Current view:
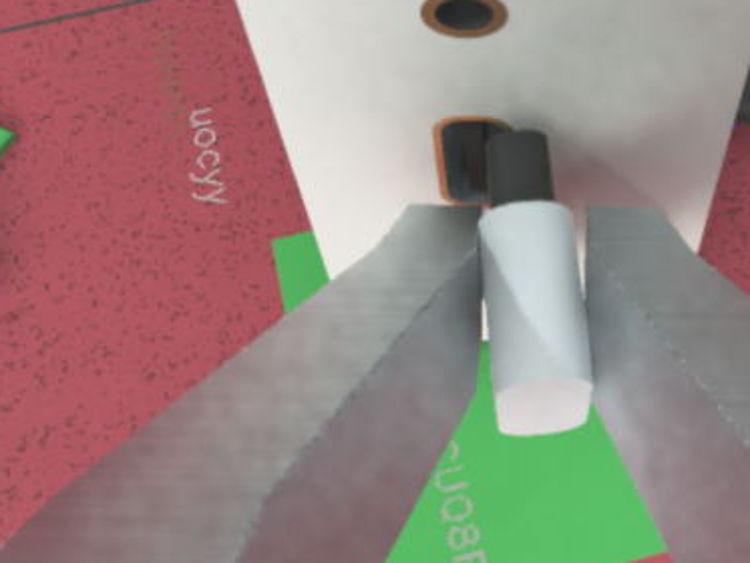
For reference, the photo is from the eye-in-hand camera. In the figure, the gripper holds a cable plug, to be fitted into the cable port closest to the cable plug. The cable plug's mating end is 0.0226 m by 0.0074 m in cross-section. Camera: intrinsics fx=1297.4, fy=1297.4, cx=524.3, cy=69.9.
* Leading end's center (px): (516, 168)
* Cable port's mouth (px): (475, 164)
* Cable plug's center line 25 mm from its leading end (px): (538, 366)
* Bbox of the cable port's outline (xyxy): [440, 120, 507, 203]
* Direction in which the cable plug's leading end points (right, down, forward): [-0.10, -0.88, 0.47]
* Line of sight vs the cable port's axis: 63°
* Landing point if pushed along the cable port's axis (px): (517, 153)
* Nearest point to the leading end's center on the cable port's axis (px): (474, 179)
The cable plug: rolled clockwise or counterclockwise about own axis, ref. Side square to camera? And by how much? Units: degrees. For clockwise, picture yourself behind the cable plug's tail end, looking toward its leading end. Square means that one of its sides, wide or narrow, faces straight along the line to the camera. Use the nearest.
Clockwise, 2°
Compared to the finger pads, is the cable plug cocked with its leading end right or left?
Left
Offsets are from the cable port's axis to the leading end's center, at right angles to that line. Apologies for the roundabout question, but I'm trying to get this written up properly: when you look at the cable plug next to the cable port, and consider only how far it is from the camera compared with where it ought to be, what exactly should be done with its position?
Move it farther from the camera
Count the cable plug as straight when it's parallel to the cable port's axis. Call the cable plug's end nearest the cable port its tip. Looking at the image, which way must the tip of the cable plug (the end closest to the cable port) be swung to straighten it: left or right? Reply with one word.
right
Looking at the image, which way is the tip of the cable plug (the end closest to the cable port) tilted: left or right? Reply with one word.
left
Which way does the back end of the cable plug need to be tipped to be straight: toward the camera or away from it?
The back end needs to be tipped toward the camera.
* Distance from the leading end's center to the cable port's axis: 6.1 mm
